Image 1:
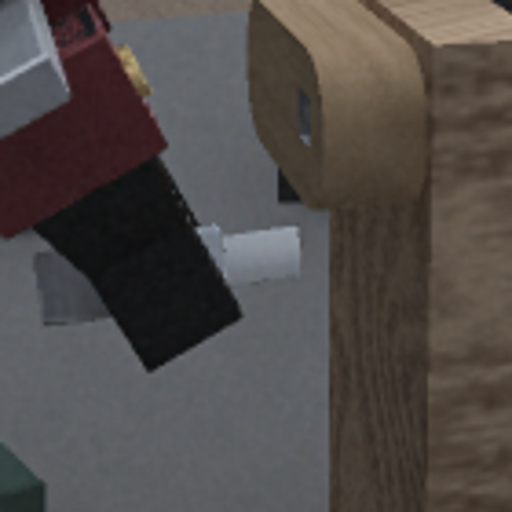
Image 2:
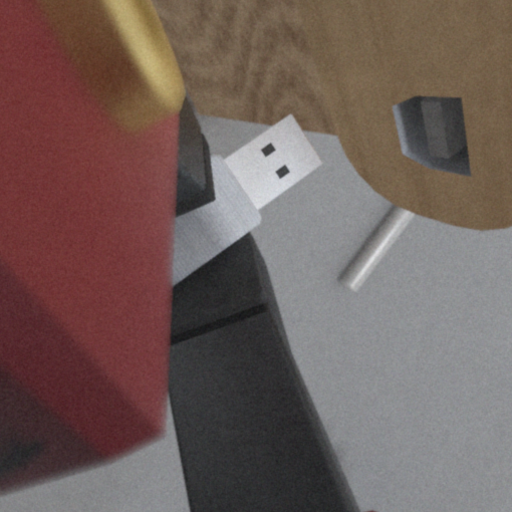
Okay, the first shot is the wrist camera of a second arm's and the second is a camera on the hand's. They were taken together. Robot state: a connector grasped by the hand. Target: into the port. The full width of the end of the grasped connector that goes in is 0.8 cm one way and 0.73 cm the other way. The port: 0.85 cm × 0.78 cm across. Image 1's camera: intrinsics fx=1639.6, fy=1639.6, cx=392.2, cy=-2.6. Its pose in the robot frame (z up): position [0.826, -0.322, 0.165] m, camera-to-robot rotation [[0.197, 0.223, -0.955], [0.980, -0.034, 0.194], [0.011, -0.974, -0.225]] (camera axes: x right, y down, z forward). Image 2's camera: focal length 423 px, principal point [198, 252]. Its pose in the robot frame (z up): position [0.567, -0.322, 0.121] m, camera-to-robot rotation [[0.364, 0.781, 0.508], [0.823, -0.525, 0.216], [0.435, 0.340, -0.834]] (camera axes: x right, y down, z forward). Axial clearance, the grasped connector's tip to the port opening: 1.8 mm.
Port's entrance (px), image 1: [304, 117]
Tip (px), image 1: [297, 251]
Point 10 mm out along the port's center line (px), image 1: [239, 122]
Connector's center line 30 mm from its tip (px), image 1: [100, 281]
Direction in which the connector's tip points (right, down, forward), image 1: [0.96, -0.11, 0.27]
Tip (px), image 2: [297, 144]
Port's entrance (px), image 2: [429, 134]
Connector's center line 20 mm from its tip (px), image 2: [185, 222]
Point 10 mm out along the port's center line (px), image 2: [358, 191]
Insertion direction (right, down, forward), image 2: [0.78, -0.60, 0.17]
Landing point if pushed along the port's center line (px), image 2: [307, 137]
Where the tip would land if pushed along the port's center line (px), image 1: [309, 250]
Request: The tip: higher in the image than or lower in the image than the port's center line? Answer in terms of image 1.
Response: Lower
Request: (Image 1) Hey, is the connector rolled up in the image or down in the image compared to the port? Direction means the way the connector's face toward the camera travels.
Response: Up
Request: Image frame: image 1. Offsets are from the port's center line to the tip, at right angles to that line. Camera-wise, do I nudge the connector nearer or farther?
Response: nearer
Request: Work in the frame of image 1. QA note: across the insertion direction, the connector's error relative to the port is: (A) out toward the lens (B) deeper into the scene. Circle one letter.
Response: B
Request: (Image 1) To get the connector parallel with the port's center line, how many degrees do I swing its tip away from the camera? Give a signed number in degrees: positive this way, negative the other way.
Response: 1
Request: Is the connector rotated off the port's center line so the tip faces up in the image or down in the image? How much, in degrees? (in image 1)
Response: Up, 3°
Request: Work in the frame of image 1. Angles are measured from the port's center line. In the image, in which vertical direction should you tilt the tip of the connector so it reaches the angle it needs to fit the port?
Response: Down
